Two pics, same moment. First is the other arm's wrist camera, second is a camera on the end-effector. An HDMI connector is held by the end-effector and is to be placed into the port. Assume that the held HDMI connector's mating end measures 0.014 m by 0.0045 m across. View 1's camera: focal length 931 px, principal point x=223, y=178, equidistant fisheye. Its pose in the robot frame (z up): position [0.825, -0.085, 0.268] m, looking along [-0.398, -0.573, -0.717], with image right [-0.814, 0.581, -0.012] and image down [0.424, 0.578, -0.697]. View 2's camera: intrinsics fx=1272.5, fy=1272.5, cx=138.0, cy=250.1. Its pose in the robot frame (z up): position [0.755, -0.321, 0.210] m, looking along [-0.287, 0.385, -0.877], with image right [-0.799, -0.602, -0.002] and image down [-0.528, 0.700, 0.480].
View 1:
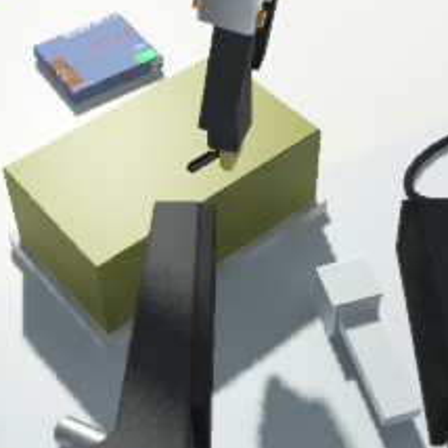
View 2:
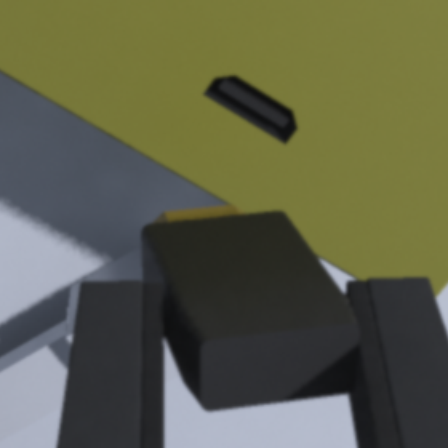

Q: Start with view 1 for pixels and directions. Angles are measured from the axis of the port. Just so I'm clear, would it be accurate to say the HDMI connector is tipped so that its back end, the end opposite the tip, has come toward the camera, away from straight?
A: No
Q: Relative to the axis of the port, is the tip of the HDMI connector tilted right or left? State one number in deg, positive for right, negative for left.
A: 0
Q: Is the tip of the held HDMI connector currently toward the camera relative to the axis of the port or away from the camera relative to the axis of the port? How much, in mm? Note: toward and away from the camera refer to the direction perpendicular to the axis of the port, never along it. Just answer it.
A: toward, 12 mm
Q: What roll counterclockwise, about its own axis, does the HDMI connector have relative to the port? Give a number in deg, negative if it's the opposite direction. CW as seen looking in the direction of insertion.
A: 34
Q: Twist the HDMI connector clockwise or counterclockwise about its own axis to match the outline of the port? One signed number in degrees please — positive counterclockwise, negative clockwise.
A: -34
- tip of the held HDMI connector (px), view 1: x=230, y=159
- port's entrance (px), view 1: x=203, y=160
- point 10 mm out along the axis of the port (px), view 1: x=202, y=139
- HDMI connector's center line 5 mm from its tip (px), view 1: x=230, y=146
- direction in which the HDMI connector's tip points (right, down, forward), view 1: [0.01, 0.82, 0.57]
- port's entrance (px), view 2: x=254, y=106
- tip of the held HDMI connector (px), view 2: x=198, y=222
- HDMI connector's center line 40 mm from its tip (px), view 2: x=279, y=367
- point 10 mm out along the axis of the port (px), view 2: x=260, y=134
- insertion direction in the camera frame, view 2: [0.00, -0.48, 0.88]
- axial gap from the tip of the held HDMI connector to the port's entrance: 12 mm
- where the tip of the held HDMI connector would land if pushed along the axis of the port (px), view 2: x=195, y=185
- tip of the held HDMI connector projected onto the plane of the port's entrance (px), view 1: x=231, y=184
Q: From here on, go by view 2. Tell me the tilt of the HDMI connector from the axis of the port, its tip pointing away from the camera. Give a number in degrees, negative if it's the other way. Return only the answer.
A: 2
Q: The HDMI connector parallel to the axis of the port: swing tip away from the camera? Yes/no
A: no
